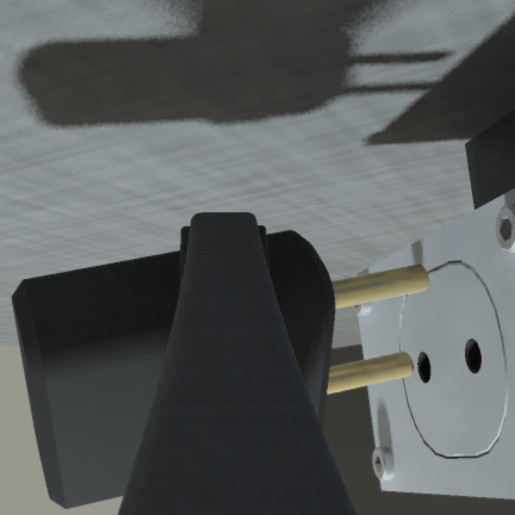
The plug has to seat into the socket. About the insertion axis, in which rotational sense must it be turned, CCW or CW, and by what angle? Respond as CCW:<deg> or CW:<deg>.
CW:42
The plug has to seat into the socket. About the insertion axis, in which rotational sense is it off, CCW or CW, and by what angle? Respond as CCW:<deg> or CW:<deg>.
CCW:42
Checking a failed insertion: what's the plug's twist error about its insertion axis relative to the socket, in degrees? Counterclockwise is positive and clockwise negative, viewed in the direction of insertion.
42°
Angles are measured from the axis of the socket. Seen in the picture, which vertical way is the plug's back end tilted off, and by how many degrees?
Down, 6°
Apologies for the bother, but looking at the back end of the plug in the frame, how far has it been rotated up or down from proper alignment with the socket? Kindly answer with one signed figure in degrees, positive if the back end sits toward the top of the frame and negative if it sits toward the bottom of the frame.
-6°
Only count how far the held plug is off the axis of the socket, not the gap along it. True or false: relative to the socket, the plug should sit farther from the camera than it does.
False
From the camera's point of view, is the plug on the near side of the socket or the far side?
The far side.
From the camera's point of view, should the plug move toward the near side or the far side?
Toward the near side.
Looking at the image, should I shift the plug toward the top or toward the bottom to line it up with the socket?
Shift it toward the bottom of the image.
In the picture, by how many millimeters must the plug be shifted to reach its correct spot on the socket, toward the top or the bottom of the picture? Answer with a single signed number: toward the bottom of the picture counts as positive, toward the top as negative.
+7 mm
